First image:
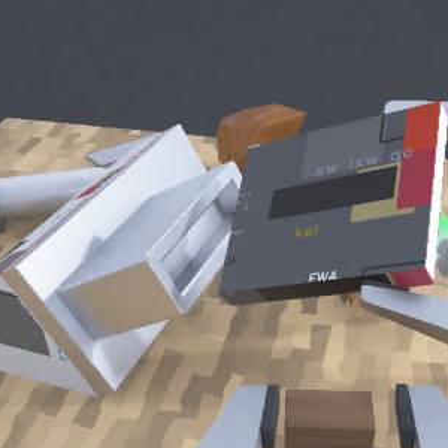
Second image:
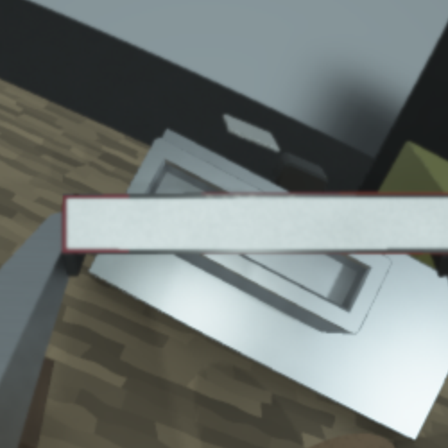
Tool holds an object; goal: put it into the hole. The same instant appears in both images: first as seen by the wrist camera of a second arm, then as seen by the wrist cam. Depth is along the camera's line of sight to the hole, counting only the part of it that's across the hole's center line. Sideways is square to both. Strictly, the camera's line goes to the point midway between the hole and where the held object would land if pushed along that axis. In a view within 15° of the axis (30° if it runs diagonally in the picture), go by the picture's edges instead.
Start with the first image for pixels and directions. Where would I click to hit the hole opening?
(211, 231)
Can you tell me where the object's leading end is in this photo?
(240, 224)
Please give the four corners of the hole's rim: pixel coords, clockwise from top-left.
(235, 178), (250, 205), (183, 293), (162, 262)
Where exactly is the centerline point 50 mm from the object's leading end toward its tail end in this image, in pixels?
(351, 204)
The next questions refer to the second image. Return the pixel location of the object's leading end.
(258, 232)
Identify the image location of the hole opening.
(256, 235)
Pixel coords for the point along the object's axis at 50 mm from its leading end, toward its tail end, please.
(258, 228)
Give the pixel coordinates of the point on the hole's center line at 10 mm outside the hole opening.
(259, 231)
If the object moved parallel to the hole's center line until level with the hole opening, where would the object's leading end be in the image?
(253, 239)
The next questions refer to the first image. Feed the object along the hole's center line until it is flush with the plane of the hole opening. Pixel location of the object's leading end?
(212, 234)
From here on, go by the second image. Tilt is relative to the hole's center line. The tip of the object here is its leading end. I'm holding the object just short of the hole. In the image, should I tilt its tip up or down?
Down
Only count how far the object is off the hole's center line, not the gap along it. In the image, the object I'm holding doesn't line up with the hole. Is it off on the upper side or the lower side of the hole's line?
lower
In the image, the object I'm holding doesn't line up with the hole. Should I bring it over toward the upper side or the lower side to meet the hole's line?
upper
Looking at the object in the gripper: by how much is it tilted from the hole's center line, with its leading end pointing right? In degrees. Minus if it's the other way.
5
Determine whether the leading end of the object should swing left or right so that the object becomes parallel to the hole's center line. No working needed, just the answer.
left
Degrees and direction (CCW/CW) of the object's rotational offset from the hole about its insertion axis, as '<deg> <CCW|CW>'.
28 CCW
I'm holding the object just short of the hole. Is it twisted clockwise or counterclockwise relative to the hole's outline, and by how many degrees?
Counterclockwise, 28 degrees.
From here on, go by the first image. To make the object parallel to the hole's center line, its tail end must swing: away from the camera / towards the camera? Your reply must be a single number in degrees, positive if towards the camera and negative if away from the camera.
1
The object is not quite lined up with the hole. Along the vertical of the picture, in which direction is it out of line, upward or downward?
Downward
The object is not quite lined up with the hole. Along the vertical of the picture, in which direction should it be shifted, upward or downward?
Upward
